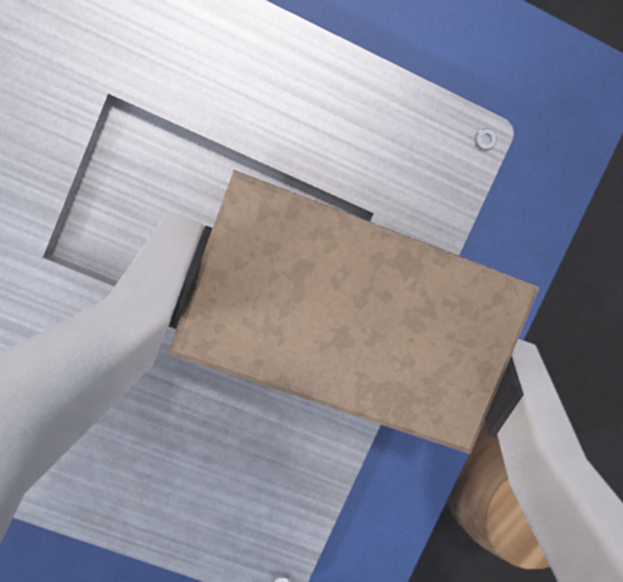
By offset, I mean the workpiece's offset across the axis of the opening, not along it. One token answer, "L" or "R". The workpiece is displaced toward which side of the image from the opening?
R
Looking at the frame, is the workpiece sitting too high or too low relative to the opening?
Too low
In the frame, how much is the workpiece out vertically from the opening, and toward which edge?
10.4 mm, toward the bottom edge
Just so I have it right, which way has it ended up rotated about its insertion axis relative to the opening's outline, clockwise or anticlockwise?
Anticlockwise
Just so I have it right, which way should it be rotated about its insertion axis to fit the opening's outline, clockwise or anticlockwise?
Clockwise
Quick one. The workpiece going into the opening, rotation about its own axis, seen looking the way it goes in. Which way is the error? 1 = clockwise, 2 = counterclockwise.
2
